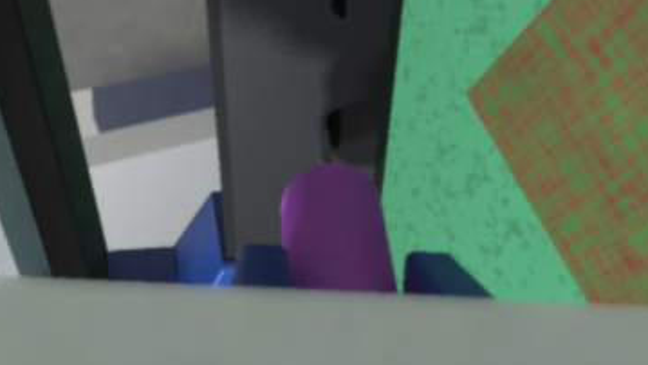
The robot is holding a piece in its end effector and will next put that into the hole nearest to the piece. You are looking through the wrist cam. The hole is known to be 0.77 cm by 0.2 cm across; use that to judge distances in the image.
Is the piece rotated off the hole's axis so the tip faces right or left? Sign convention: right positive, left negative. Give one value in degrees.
0

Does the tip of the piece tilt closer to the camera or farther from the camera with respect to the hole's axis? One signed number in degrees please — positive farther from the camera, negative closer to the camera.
1

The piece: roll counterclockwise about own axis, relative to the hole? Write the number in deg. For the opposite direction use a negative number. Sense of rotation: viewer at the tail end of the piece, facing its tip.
3

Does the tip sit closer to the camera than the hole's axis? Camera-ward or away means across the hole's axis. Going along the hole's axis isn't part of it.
no

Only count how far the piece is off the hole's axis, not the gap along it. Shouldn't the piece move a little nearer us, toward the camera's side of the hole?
Yes

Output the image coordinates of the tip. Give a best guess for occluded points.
(323, 142)

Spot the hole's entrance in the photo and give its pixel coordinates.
(333, 129)

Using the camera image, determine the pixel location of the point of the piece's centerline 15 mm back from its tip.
(332, 222)

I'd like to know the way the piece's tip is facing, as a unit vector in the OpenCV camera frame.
[0.04, -0.60, 0.80]

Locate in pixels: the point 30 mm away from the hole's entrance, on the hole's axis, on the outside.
(356, 310)

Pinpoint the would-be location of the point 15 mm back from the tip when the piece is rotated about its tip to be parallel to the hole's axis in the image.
(332, 223)

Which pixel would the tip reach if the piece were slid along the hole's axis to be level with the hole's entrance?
(322, 134)
